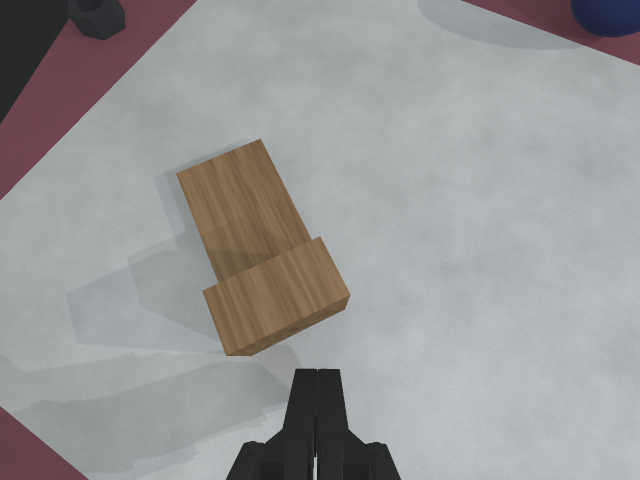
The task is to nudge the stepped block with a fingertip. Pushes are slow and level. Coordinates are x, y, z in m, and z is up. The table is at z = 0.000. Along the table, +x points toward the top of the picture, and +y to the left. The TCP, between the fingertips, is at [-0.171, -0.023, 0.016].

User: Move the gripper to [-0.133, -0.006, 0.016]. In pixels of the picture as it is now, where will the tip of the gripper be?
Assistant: [285, 305]

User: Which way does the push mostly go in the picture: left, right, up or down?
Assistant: up

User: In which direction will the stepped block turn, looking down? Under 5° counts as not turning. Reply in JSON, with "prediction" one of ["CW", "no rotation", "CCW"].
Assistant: {"prediction": "no rotation"}

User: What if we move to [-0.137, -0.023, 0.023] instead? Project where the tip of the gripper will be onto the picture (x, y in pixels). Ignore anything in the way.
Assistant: [317, 313]

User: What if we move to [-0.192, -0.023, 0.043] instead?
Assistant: [315, 455]

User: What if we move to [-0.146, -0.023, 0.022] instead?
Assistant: [317, 333]

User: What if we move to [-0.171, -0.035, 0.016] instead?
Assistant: [342, 387]

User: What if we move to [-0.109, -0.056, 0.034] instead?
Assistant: [386, 250]

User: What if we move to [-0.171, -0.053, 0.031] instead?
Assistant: [387, 390]
